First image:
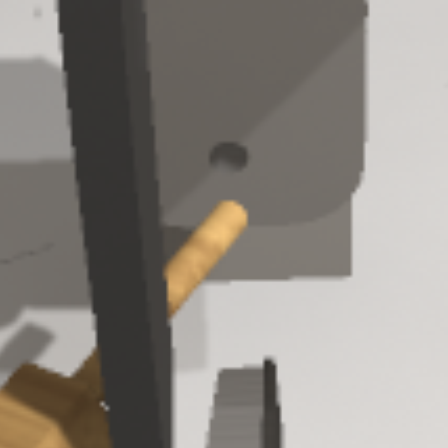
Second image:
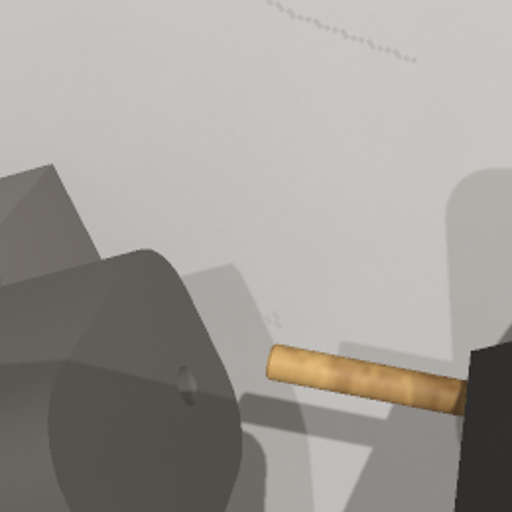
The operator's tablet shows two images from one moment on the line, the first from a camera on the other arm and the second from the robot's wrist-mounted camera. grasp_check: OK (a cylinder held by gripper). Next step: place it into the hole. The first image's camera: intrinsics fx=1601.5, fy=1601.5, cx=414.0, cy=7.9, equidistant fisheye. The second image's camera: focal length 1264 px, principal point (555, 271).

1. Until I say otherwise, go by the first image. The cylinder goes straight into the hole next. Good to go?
Not yet. Swing the cylinder's tail end 28° right, pivoting on its tip. Then slide it straight in.

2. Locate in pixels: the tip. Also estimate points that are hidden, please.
(233, 213)

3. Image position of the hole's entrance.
(228, 157)

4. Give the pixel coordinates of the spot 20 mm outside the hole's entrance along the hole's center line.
(230, 272)

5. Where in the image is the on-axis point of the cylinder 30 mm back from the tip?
(92, 382)

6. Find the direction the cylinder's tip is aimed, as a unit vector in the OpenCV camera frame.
[0.38, -0.46, 0.80]

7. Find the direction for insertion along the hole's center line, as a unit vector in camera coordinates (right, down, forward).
[-0.10, -0.53, 0.84]

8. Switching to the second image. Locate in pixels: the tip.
(269, 361)

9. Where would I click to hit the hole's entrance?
(187, 386)

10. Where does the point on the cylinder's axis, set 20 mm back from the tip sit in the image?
(449, 395)

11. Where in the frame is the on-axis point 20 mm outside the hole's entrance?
(358, 343)

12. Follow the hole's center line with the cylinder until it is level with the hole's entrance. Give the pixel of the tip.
(186, 381)

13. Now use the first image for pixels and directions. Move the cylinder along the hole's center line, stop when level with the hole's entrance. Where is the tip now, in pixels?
(232, 160)
